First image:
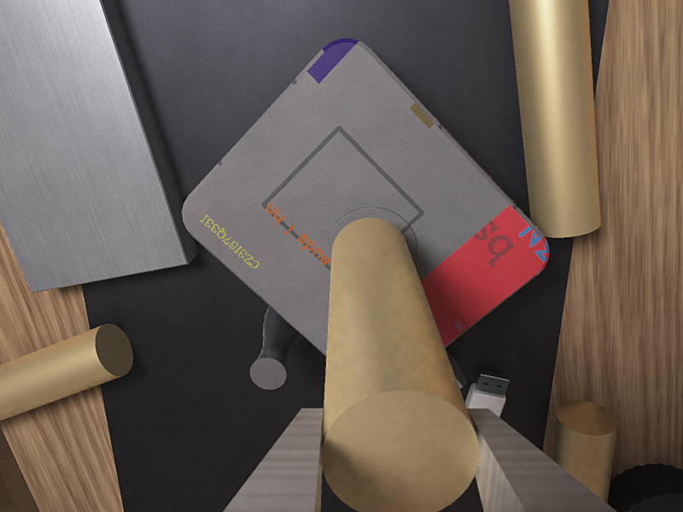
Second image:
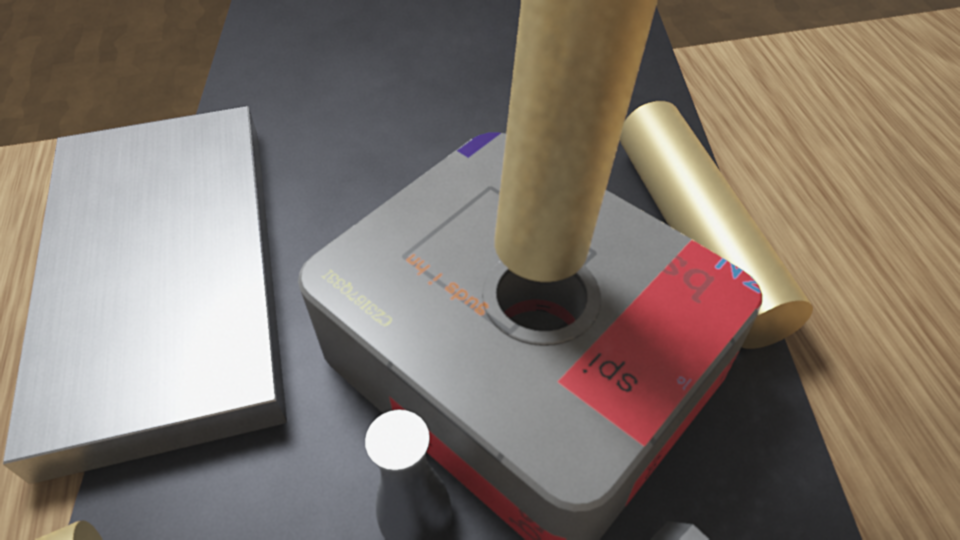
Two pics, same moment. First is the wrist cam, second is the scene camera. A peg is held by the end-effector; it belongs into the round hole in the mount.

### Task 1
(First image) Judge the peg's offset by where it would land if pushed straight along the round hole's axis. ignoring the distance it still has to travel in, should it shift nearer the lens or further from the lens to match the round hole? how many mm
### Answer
further from the lens, 4.9 mm
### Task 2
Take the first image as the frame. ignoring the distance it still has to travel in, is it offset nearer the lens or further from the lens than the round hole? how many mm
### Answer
nearer the lens, 4.9 mm
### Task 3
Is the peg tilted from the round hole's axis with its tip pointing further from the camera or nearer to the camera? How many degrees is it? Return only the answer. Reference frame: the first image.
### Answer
Further, 1 deg
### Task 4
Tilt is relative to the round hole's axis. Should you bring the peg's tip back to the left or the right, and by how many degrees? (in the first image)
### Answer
The right, 4°
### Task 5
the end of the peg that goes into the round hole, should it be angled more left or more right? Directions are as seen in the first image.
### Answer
right
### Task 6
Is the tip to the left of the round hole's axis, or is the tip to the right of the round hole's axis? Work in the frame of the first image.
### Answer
Left
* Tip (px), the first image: (369, 254)
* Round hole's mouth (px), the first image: (372, 252)
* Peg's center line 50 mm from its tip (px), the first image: (379, 318)
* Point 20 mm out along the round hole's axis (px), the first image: (370, 272)
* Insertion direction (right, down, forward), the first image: [0.07, -0.35, 0.94]
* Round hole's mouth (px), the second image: (541, 293)
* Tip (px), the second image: (541, 244)
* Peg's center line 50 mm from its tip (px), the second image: (570, 94)
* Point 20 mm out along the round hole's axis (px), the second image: (546, 248)
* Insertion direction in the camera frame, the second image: [0.01, 0.62, 0.78]
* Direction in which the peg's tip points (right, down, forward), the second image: [-0.06, 0.64, 0.77]
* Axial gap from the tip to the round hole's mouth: 15.8 mm
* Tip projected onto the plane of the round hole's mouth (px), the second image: (538, 279)
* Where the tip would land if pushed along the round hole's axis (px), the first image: (370, 239)
